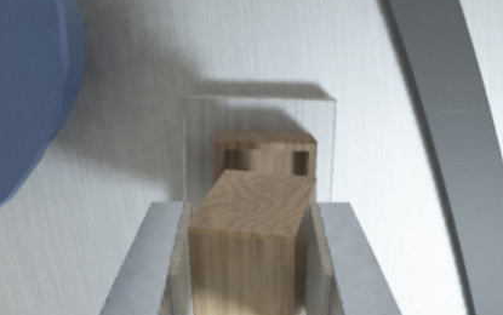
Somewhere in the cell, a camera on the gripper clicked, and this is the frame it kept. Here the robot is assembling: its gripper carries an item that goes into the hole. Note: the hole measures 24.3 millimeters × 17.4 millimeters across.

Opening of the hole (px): (264, 207)
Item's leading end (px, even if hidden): (272, 229)
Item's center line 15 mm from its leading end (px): (252, 271)
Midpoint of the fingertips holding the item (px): (250, 255)
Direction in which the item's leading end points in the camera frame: [0.24, -0.49, 0.84]
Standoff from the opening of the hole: 11.7 mm
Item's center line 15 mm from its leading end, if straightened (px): (277, 257)
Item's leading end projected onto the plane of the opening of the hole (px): (268, 211)
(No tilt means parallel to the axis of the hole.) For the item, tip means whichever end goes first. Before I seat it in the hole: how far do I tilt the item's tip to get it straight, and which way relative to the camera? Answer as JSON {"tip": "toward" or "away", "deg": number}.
{"tip": "away", "deg": 8}
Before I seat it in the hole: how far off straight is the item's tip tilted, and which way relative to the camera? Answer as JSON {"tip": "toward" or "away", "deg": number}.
{"tip": "toward", "deg": 8}
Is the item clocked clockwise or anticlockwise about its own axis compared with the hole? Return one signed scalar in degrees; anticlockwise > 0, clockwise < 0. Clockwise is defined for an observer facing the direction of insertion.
1
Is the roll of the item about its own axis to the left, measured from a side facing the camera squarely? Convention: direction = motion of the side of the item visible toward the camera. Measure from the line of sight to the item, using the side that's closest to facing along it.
Yes
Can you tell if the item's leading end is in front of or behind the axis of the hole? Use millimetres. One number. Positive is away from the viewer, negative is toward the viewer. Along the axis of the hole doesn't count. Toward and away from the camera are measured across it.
1.0
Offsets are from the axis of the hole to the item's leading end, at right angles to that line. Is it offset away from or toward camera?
Away
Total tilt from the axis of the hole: 19 degrees
